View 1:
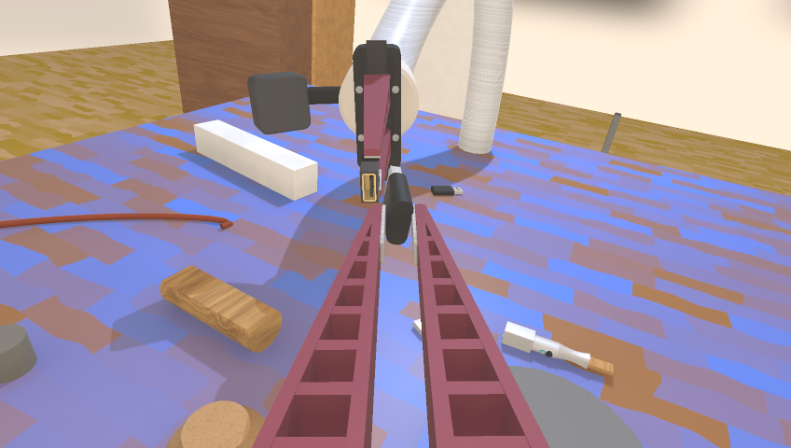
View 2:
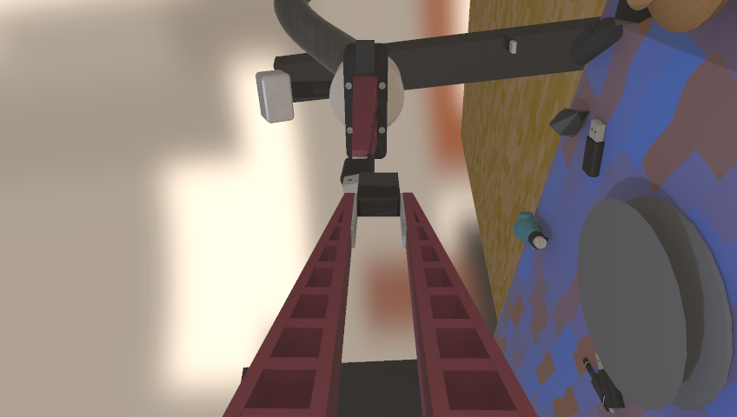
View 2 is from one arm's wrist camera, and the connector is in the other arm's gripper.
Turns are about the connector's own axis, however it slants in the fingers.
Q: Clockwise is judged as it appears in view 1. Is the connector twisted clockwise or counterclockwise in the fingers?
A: clockwise
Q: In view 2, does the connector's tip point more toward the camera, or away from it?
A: toward
